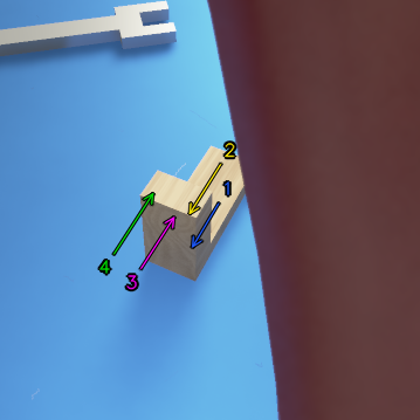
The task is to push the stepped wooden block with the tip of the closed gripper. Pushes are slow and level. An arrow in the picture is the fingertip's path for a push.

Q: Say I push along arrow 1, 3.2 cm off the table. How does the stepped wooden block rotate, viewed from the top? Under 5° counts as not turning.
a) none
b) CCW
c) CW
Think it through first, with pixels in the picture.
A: The push goes from (218, 203) to (192, 246).
In the picture, it goes mostly down.
The center of mass is at (192, 213). Projected to the push's height, it's at (192, 205).
The push's line passes right of the center of mass.
Pushing down, right of the center of mass, turns it clockwise.
Answer: c
